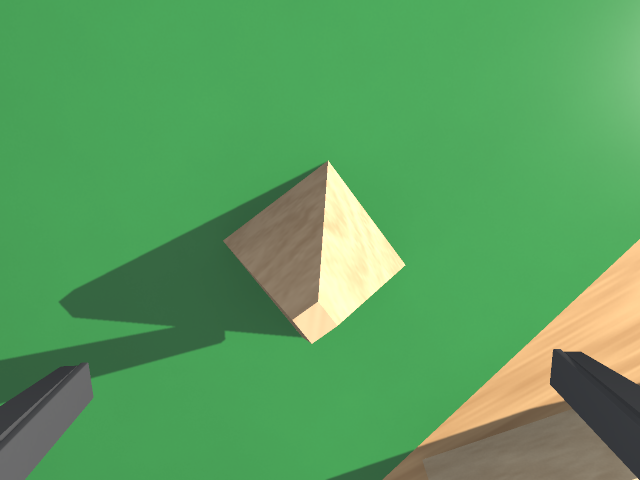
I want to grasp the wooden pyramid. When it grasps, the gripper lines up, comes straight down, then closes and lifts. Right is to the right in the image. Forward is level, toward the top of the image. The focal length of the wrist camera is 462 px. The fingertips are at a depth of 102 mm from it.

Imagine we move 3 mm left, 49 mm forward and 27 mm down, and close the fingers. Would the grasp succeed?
No

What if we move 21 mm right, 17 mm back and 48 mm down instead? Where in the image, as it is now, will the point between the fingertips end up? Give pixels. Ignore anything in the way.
(382, 344)

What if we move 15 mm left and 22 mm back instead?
(254, 461)

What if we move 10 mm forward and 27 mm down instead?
(320, 289)

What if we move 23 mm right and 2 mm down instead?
(423, 367)

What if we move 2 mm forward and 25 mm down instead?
(320, 321)

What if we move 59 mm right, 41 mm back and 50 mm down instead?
(488, 407)

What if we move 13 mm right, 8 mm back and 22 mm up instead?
(395, 473)
